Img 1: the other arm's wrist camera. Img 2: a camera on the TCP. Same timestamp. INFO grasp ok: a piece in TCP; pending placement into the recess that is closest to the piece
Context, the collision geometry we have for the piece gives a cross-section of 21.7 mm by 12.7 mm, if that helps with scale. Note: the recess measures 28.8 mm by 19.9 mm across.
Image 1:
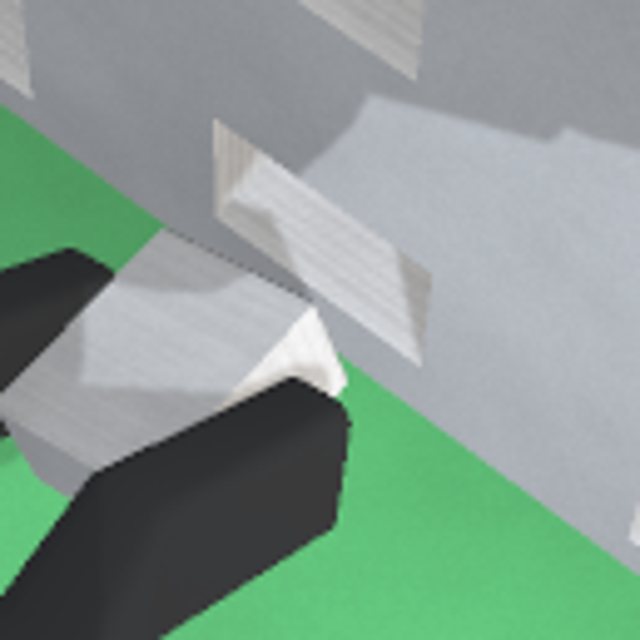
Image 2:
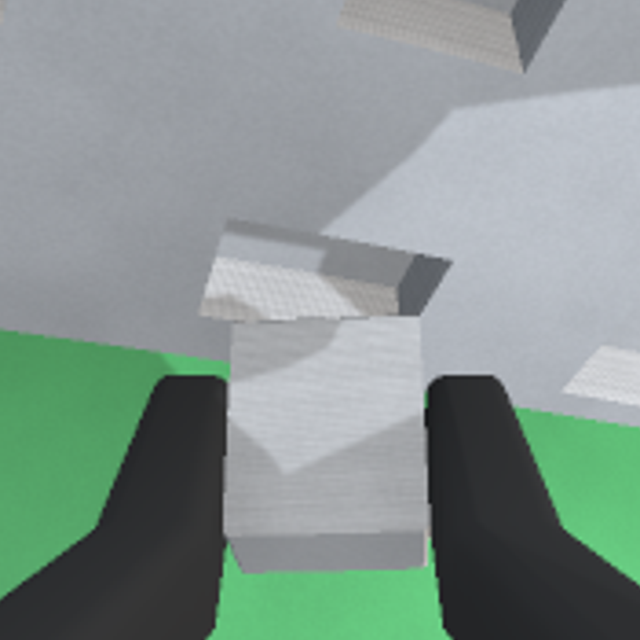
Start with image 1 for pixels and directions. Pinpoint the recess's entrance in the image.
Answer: (318, 244)

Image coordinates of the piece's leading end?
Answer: (257, 301)

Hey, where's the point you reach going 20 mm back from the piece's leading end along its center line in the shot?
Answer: (129, 438)

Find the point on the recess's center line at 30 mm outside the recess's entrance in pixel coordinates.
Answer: (129, 439)

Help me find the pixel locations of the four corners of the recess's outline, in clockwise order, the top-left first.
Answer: (214, 118), (432, 274), (420, 367), (215, 216)

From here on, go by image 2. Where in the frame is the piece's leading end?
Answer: (329, 344)

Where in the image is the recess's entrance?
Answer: (321, 287)

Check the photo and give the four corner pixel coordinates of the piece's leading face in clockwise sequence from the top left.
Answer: (238, 321), (414, 314), (414, 366), (252, 372)

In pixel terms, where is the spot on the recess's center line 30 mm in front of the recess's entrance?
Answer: (322, 498)

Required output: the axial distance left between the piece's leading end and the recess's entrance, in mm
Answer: 10.4 mm

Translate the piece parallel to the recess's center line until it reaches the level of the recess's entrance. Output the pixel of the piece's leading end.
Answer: (328, 277)

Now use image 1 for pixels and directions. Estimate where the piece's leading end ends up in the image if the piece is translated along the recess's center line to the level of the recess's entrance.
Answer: (321, 235)

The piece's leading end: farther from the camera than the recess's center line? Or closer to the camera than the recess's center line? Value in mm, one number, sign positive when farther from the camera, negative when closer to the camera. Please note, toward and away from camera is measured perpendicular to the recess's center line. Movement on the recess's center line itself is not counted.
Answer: -2.2

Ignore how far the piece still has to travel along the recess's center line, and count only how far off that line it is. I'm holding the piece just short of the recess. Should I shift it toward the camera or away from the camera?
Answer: I should shift it away from the camera.

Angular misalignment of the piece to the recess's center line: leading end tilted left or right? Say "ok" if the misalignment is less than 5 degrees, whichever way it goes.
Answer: ok

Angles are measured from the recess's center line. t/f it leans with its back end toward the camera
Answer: false

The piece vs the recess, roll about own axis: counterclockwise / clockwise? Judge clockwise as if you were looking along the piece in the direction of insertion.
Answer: Counterclockwise

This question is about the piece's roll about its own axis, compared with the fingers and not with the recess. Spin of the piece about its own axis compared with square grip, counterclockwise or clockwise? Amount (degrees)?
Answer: Counterclockwise, 4.3 degrees

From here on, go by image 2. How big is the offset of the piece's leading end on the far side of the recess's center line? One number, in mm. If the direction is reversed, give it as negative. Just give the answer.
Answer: -2.0

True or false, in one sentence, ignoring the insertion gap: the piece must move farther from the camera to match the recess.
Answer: True, it must move farther from the camera.

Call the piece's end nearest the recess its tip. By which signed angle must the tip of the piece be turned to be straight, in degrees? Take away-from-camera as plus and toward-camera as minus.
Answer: +2.5°

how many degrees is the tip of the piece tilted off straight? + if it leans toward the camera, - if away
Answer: +2.5°
